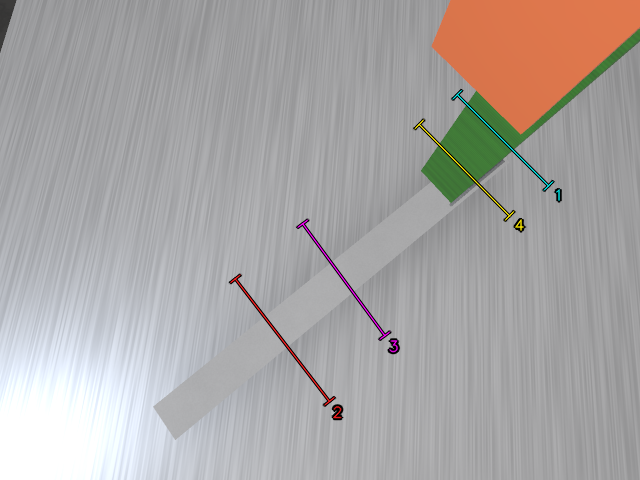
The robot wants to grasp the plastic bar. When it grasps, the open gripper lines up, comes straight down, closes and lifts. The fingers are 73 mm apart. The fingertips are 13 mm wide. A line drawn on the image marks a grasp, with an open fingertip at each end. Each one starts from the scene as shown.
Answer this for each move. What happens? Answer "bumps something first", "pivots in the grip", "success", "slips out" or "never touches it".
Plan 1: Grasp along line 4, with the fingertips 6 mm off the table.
success
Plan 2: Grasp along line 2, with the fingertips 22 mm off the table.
never touches it
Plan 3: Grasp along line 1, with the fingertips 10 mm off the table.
never touches it
